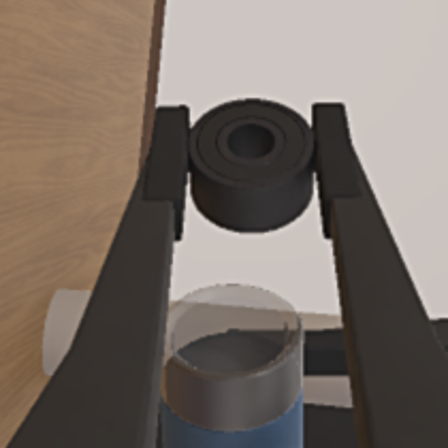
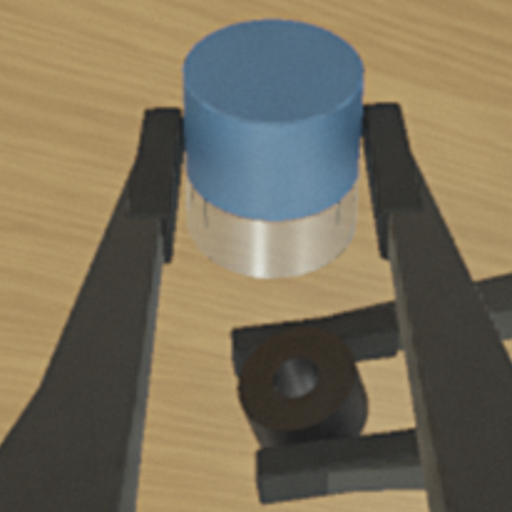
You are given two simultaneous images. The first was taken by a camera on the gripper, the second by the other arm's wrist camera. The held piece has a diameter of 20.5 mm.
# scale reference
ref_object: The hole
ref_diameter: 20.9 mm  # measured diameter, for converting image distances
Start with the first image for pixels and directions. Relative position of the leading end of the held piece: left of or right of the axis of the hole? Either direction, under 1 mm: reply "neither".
Right
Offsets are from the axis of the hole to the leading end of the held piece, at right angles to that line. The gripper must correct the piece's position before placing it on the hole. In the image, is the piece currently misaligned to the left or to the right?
To the right
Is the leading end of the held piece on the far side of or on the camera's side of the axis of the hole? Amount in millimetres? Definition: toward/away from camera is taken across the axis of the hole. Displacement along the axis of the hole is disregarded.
3.7 mm to the camera's side
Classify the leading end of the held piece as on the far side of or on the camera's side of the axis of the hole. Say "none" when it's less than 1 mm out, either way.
Camera's side
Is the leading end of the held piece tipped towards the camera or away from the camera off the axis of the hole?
Away
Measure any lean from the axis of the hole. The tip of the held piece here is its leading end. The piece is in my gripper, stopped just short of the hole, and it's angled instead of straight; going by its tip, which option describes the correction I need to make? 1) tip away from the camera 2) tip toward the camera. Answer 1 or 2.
2
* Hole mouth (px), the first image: (230, 327)
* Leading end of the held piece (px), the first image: (251, 185)
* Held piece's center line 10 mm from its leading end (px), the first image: (251, 141)
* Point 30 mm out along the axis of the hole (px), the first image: (226, 181)
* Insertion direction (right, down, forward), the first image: [0.02, 0.94, 0.35]
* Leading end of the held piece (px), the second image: (295, 377)
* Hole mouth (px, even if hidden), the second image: (271, 219)
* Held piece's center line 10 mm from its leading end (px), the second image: (310, 414)
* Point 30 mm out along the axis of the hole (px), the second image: (270, 354)
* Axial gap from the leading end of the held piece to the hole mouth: 31.3 mm
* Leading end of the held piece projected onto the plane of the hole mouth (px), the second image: (299, 235)
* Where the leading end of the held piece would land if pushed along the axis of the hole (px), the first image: (254, 340)
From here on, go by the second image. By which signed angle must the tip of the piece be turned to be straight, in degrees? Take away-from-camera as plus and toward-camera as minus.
+3°
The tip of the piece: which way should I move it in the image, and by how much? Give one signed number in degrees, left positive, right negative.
-16°
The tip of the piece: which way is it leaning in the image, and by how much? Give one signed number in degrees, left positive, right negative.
16°
